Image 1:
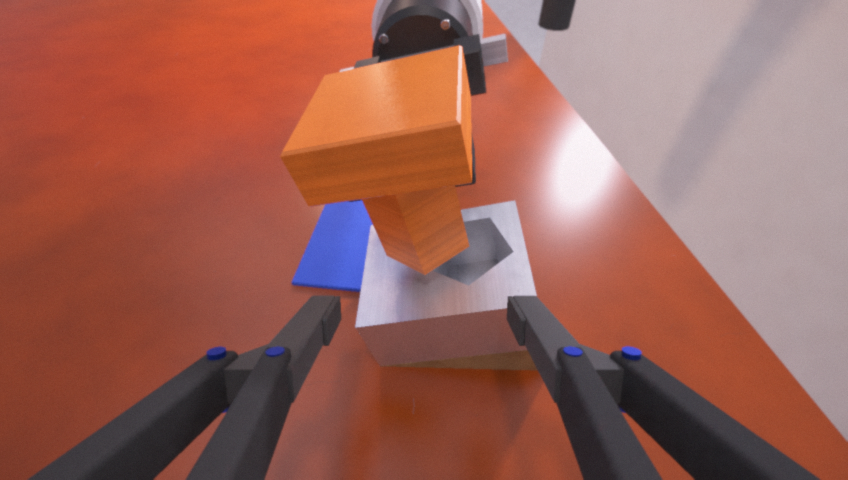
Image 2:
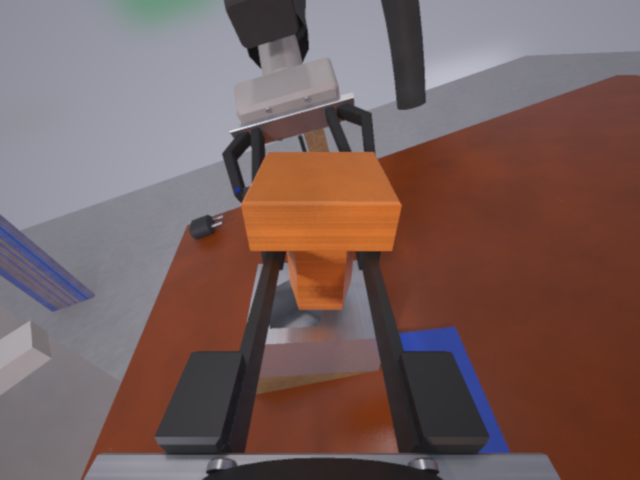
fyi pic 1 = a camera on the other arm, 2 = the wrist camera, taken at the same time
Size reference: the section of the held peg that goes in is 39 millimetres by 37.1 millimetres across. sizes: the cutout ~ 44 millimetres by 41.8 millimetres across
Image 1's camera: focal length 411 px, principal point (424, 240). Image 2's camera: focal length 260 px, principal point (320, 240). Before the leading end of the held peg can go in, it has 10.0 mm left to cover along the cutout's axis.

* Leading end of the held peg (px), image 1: (428, 241)
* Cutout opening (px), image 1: (465, 247)
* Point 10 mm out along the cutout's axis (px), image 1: (462, 233)
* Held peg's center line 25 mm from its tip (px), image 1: (414, 200)
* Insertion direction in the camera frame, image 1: [0.23, 0.69, 0.68]
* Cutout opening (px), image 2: (294, 301)
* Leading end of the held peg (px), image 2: (320, 287)
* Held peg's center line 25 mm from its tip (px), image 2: (320, 256)
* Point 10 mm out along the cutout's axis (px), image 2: (293, 290)
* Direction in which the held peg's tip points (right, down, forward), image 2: [0.00, 0.81, 0.59]
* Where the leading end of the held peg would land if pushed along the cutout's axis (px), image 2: (320, 298)
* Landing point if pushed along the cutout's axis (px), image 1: (432, 255)
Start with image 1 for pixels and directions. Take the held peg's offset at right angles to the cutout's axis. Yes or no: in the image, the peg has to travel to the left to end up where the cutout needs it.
No
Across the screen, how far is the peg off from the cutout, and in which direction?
16.2 mm to the left
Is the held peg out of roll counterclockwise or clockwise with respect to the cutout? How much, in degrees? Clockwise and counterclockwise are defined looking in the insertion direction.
3.5° clockwise
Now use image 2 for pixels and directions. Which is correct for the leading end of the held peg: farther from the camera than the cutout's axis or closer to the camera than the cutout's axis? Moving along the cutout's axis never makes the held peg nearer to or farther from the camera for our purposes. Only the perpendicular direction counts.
Farther
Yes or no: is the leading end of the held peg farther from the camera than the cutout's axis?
Yes
